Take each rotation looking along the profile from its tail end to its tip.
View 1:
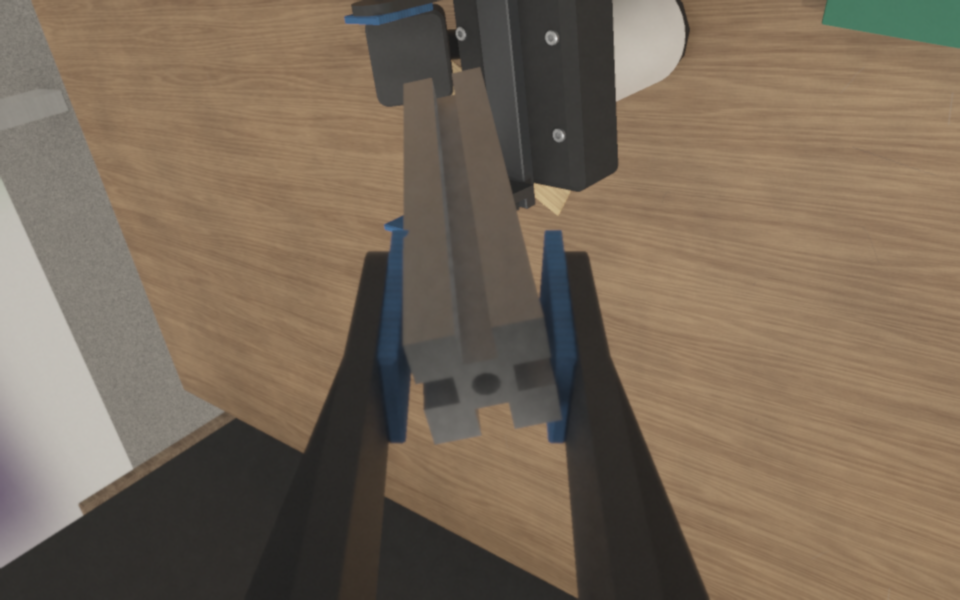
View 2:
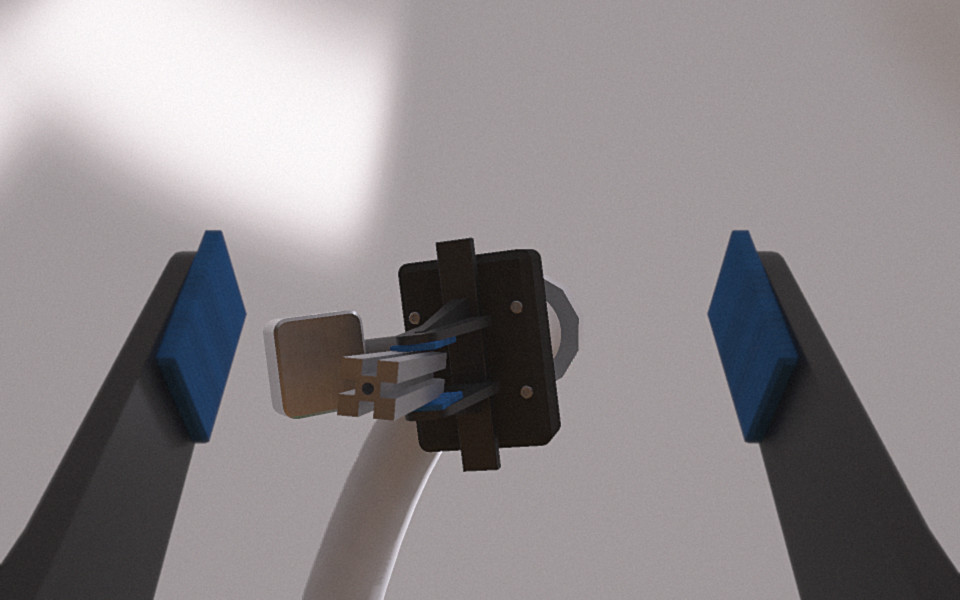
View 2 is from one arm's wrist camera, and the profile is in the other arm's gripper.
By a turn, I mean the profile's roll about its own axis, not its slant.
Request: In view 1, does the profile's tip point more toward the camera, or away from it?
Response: Away
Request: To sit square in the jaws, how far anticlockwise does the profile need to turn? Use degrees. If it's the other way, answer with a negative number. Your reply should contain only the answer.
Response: -11.0
